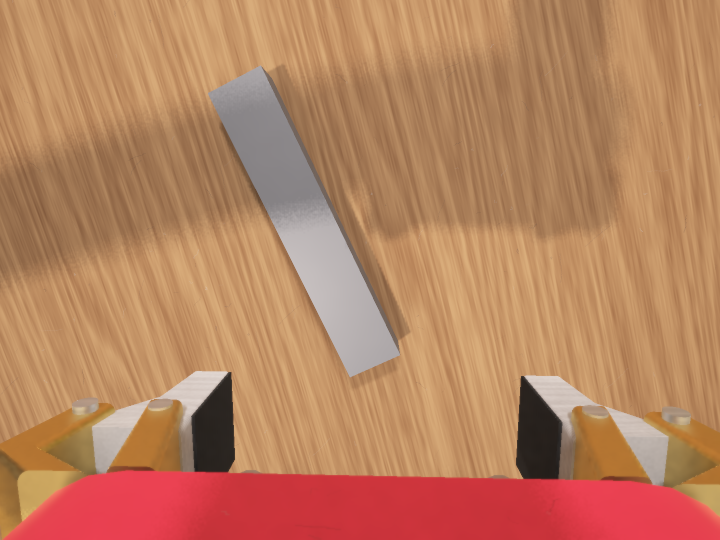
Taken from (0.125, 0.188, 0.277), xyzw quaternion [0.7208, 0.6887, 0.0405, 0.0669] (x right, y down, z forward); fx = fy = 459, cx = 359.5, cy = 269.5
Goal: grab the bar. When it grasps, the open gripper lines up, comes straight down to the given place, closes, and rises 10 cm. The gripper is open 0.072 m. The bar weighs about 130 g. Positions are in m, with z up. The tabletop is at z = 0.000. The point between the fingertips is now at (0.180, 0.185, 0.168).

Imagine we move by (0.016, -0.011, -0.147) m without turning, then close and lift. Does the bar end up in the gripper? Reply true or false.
true
